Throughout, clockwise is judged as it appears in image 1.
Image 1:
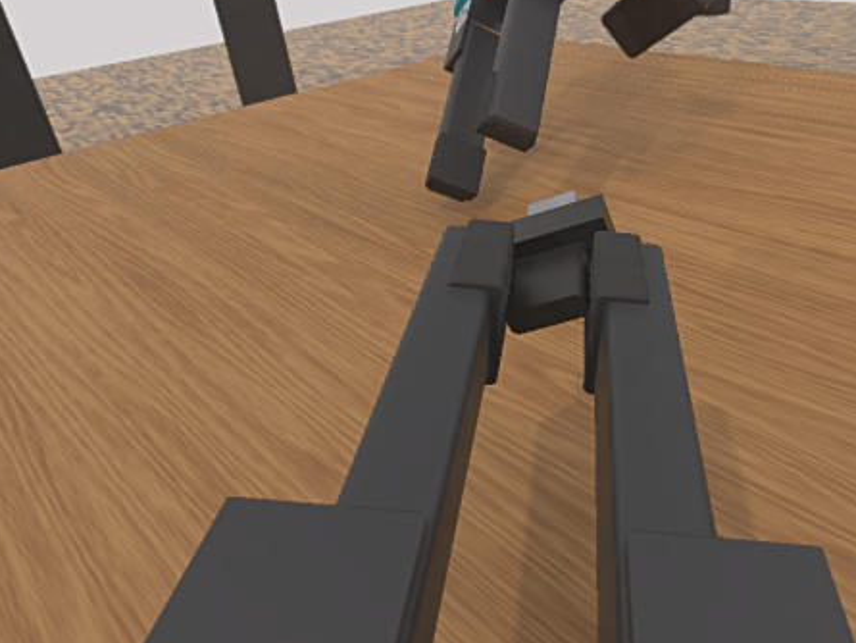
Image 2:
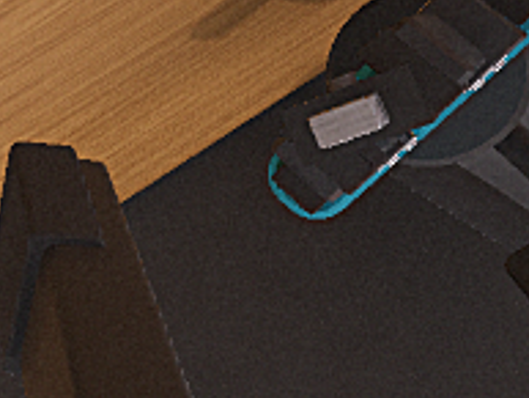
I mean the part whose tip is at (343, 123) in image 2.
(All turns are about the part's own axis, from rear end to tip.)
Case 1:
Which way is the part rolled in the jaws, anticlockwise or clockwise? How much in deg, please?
Anticlockwise, 24.4°
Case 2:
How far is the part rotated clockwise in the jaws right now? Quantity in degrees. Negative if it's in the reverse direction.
-24.4
